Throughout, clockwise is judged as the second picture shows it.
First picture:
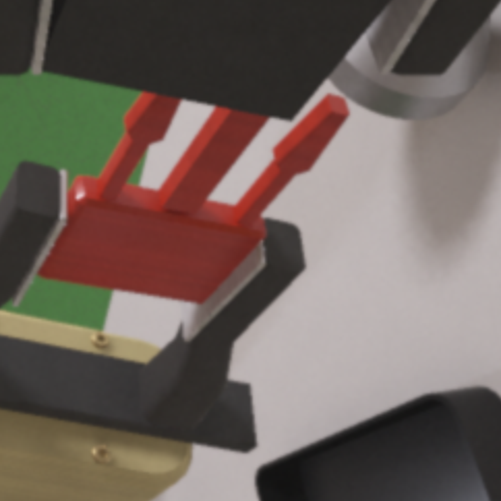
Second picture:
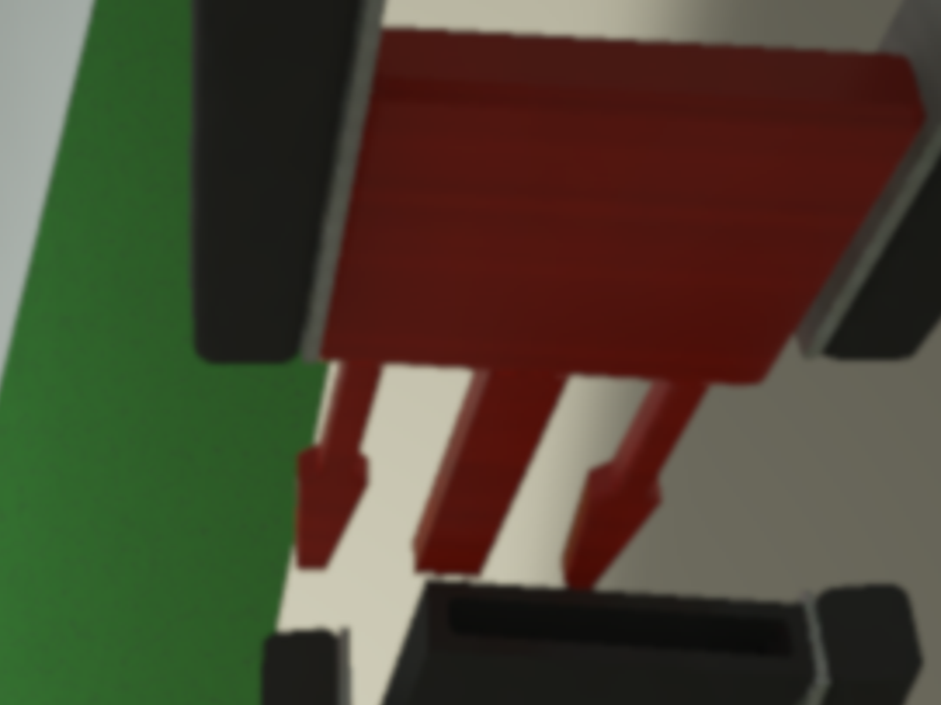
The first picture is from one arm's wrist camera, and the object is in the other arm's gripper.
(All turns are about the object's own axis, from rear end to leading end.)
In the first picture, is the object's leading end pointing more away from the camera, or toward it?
toward

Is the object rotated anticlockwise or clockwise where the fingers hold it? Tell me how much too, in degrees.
clockwise, 4.1 degrees

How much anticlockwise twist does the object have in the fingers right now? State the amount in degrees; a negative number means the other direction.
-4.1
